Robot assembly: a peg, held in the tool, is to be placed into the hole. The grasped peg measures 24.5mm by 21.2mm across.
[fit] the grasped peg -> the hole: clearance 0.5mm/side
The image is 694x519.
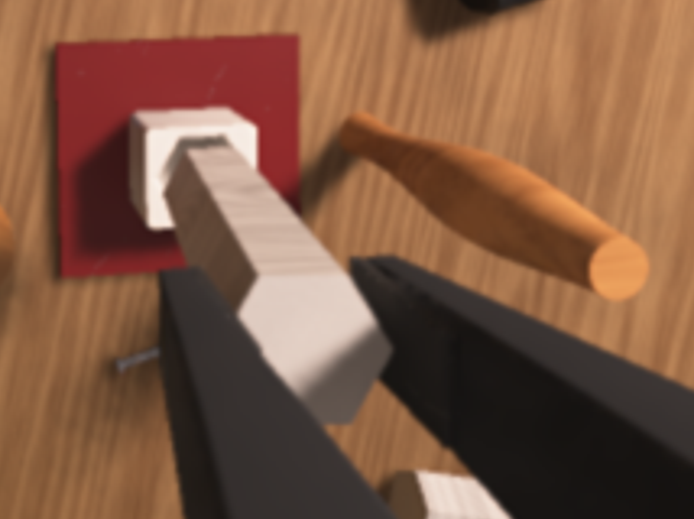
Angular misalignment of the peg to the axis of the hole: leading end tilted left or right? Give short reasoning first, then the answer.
Leading end at [212, 192]
50 mm back along its center line: [249, 255]
If it were straight, that would be at [288, 269]
The difference has a component of 38.1 px left
At about 5.17 px/mm, that's 38.1 / 5.17 = 7.4 mm
Its tail end leans asin(7.4 / 50) = 9° that way, so its leading end points right
Answer: right
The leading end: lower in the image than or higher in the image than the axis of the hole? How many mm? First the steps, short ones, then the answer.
Leading end at [212, 192], hole at [202, 176]
Gap along the axis ≈ 37.9 mm
Pushed straight in, it lands at [173, 153]
Its miss has a component of 24.6 px up in the image
Scale that way ≈ 3.51 px/mm
Offset = 24.6 / 3.51 = 7.0 mm
Answer: higher, 7.0 mm
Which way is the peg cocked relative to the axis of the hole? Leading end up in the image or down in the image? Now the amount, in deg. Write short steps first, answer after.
Leading end at [212, 192]
50 mm back along its center line: [249, 255]
If it were straight, that would be at [288, 269]
The difference has a component of 14.2 px up in the image
At about 5.22 px/mm, that's 14.2 / 5.22 = 2.7 mm
Its tail end leans asin(2.7 / 50) = 3° that way, so its leading end points down in the image
Answer: down, 3°
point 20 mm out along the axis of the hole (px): [223, 197]
